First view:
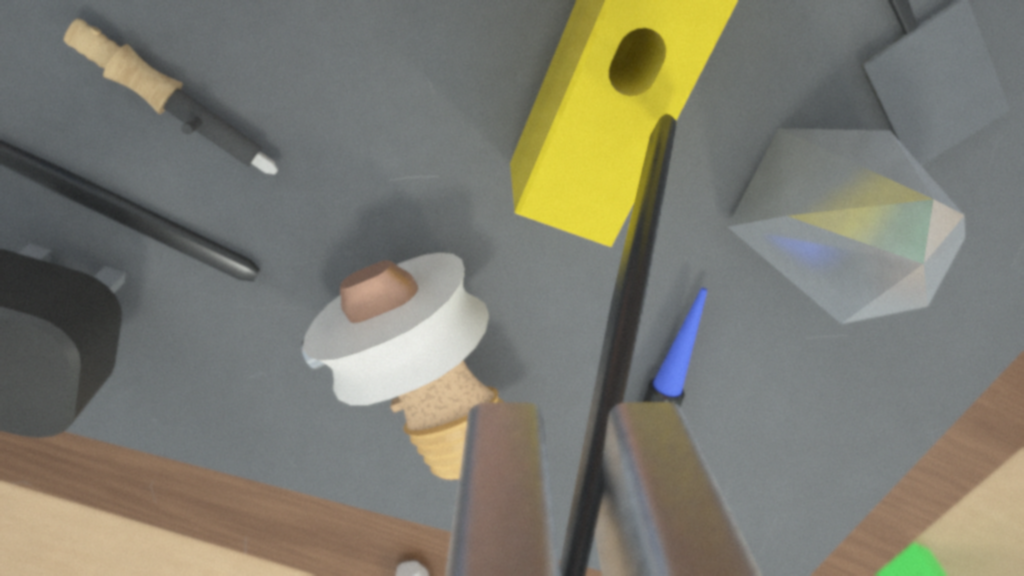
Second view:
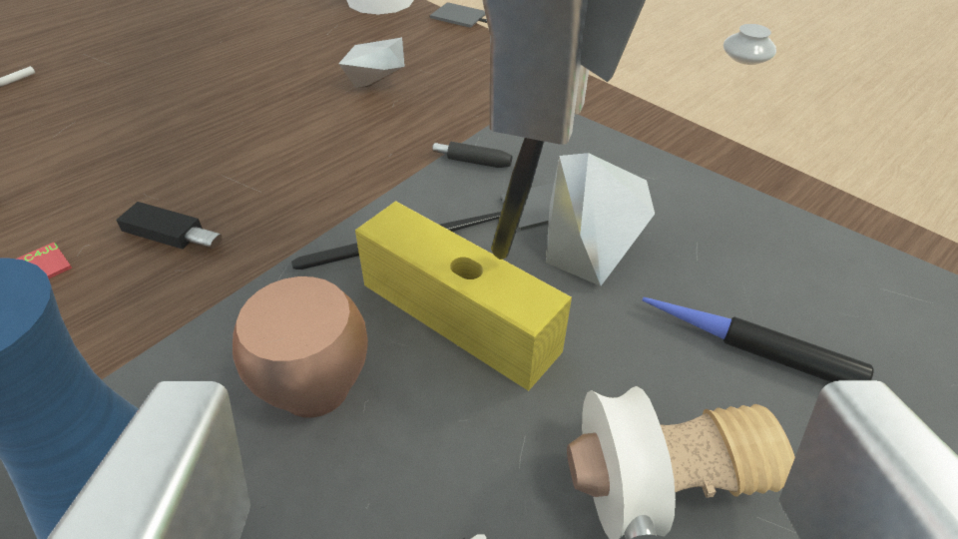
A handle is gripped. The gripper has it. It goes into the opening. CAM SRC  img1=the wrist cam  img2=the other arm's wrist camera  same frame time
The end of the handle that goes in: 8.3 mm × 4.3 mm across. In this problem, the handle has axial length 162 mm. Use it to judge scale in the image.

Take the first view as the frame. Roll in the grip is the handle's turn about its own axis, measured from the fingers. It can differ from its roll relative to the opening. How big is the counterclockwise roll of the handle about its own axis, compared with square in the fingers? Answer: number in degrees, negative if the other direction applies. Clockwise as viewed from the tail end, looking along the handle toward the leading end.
-16

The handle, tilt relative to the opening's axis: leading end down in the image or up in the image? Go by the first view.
Up

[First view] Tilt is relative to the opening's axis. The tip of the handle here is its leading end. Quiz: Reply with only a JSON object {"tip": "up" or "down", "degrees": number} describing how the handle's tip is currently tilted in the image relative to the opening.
{"tip": "up", "degrees": 11}

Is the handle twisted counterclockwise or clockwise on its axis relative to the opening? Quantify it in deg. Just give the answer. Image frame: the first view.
Counterclockwise, 2°

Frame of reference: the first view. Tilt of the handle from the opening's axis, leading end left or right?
Right

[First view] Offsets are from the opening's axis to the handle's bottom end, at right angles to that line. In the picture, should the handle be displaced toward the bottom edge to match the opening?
No

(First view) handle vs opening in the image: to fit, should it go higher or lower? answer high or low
high

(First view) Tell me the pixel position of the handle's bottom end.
(664, 123)

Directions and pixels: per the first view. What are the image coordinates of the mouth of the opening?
(637, 62)

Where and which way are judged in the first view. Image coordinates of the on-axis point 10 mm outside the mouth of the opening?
(646, 72)

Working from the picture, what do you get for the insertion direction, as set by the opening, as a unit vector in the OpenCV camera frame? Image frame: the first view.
[-0.04, -0.49, 0.87]

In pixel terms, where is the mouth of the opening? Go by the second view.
(466, 268)

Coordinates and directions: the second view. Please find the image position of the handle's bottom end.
(498, 255)

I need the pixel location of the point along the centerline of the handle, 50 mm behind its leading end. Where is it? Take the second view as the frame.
(517, 194)

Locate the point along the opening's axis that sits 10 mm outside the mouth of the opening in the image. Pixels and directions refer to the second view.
(466, 251)

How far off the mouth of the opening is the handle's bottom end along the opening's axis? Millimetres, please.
5 mm

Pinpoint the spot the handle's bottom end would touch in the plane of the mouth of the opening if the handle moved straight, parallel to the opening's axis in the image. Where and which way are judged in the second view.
(497, 264)

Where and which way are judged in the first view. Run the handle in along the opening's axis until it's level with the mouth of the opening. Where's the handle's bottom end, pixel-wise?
(659, 116)

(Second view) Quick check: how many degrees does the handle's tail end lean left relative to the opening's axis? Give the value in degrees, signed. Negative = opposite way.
-6

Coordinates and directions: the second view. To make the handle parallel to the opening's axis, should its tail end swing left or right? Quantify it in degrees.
Left, 6°

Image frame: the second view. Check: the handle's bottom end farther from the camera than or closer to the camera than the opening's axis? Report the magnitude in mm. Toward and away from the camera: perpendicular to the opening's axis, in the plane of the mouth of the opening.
Farther, 3 mm
